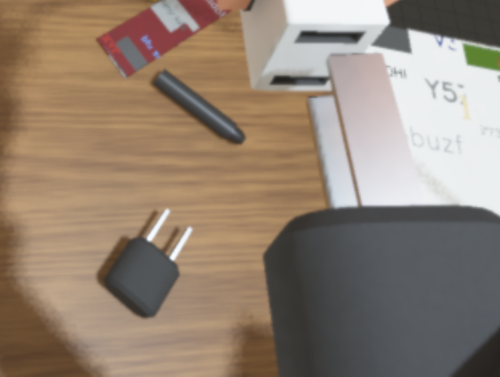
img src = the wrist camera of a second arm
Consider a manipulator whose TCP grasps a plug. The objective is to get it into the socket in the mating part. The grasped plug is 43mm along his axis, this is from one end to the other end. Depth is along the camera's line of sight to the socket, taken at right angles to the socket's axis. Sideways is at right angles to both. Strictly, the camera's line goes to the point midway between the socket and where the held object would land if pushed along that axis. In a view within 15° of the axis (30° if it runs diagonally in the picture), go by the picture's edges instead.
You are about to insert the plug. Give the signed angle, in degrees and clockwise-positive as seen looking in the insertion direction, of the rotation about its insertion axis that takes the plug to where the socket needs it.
+6°
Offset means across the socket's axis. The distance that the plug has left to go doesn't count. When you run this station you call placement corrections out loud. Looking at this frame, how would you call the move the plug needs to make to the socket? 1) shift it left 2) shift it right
1
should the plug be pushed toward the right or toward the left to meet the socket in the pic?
toward the left
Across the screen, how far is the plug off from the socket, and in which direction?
3 mm to the right
